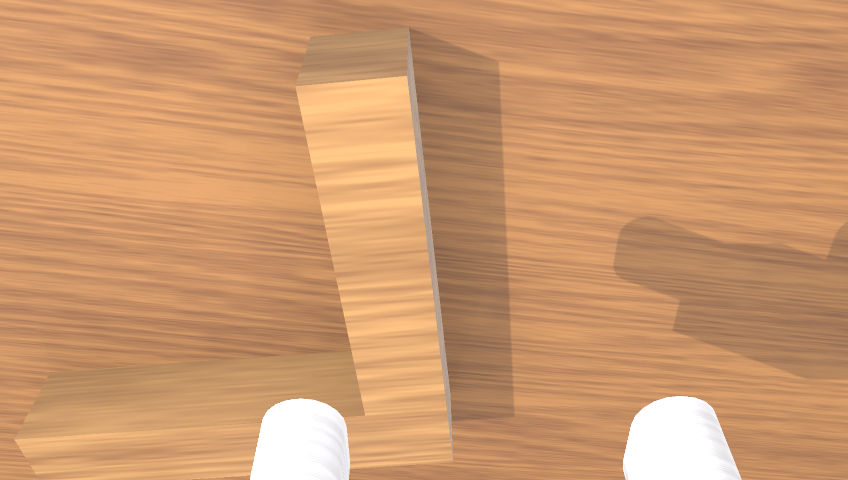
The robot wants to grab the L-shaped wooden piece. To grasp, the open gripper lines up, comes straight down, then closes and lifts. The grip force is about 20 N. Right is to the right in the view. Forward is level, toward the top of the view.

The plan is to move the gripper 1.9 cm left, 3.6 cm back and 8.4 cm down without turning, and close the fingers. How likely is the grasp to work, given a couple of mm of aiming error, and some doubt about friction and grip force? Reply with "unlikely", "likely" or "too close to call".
likely

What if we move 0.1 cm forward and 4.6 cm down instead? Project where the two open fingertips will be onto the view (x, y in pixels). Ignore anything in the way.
(364, 267) and (580, 265)

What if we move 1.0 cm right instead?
(409, 443) and (687, 441)

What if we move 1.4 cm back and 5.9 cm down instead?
(370, 285) and (564, 284)

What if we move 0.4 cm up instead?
(346, 465) and (632, 463)
